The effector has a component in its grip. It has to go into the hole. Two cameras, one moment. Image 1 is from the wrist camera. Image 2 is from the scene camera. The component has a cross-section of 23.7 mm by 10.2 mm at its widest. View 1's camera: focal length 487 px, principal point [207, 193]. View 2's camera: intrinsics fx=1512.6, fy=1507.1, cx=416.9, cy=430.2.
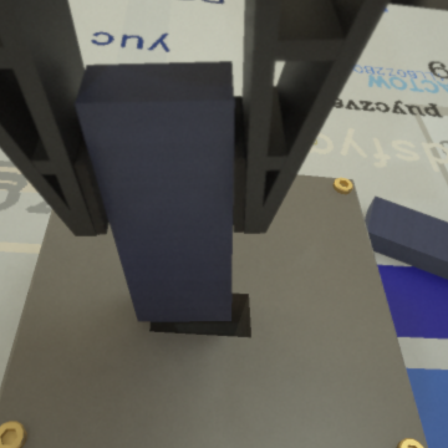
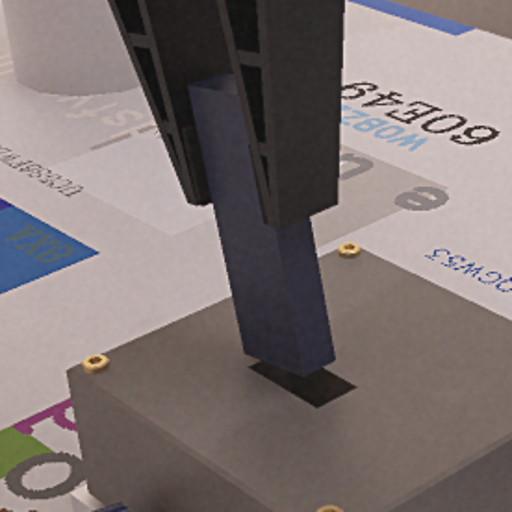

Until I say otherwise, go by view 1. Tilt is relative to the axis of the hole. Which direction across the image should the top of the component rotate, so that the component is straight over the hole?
Right

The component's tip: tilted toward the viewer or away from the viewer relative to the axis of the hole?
Away

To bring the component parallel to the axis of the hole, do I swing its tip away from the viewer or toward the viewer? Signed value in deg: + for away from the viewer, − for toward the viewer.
-1.9

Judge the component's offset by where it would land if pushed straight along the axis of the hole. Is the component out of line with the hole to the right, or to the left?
left

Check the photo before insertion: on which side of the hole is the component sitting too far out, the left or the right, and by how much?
The left, 5 mm

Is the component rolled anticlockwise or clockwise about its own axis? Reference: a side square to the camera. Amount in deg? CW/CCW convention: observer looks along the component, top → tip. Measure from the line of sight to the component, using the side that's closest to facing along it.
8.5 degrees clockwise
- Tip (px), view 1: [185, 303]
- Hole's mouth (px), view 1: [201, 312]
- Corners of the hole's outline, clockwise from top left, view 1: [153, 287], [248, 294], [251, 337], [149, 331]
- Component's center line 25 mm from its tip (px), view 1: [178, 246]
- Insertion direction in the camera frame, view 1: [-0.12, 0.67, 0.73]
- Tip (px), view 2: [289, 357]
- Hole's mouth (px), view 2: [302, 377]
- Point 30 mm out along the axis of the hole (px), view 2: [293, 269]
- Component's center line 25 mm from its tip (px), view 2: [271, 263]
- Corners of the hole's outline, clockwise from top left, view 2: [247, 367], [288, 347], [357, 387], [317, 408]
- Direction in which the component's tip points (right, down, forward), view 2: [0.13, 0.87, 0.47]
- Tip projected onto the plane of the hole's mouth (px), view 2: [290, 370]
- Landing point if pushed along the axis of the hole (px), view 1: [184, 310]

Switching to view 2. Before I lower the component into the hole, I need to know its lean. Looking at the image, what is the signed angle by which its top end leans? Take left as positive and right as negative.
5.7°

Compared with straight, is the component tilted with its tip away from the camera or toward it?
It's tilted with its tip toward the camera.

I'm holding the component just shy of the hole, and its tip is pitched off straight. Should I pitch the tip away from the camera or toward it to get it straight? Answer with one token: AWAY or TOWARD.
AWAY
